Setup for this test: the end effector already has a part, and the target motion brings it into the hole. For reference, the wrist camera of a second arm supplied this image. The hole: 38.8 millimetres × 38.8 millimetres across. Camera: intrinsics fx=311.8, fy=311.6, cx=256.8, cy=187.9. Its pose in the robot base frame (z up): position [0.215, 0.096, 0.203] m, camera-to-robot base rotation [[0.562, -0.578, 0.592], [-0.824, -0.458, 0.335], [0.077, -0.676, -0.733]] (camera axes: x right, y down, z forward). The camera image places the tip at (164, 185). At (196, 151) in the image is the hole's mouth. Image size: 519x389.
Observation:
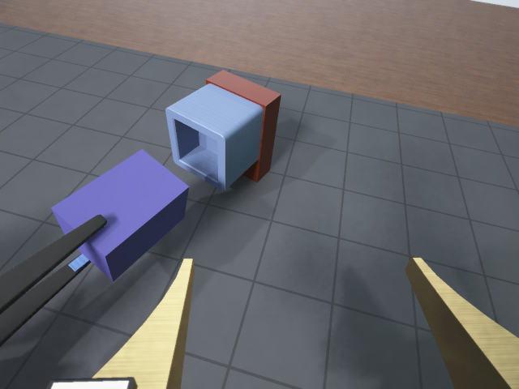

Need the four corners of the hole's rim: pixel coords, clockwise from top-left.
(173, 119), (216, 141), (217, 182), (179, 160)

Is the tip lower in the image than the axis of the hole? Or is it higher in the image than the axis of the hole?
Lower

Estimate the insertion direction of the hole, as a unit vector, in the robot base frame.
[1.00, 0.00, 0.00]

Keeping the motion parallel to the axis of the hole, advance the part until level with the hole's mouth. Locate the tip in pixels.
(204, 154)

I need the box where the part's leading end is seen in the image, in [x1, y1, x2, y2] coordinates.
[142, 149, 189, 217]

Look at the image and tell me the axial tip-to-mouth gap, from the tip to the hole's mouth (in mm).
39

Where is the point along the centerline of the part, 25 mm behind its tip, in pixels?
(133, 209)

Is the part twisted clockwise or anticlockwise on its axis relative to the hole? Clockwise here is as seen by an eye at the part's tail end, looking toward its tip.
Clockwise

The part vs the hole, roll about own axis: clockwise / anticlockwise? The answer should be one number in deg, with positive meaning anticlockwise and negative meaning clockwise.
-13

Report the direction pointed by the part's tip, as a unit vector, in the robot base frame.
[1.00, 0.00, 0.00]

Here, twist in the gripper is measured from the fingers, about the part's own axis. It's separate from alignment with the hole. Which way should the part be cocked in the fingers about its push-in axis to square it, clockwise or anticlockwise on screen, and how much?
clockwise, 11°

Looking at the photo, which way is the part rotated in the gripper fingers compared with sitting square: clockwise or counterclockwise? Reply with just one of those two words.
counterclockwise

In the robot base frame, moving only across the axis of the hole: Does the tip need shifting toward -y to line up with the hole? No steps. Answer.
No

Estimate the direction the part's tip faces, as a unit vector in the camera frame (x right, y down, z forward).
[0.56, -0.58, 0.59]

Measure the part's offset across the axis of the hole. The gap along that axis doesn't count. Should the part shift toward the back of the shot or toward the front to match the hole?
Toward the back

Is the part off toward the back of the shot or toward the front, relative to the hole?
Toward the front

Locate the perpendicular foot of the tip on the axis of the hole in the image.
(155, 181)

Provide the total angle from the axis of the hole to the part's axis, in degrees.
0
